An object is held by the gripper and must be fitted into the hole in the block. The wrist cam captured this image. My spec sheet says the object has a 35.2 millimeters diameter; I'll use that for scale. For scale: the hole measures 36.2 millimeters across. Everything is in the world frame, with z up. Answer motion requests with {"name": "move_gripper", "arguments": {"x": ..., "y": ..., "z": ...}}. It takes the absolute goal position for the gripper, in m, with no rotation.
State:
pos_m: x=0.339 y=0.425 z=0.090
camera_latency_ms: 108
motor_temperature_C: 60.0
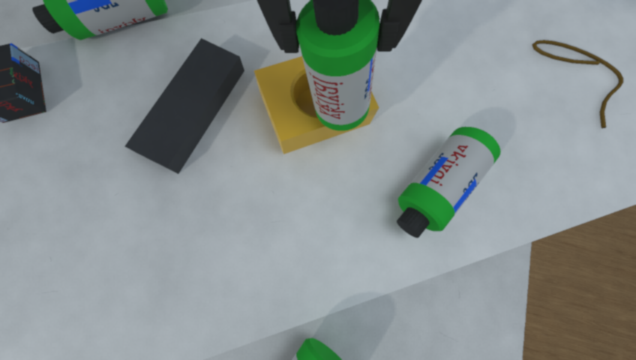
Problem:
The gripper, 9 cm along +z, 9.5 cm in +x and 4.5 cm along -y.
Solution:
{"name": "move_gripper", "arguments": {"x": 0.434, "y": 0.380, "z": 0.180}}

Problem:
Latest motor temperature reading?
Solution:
60.0 C
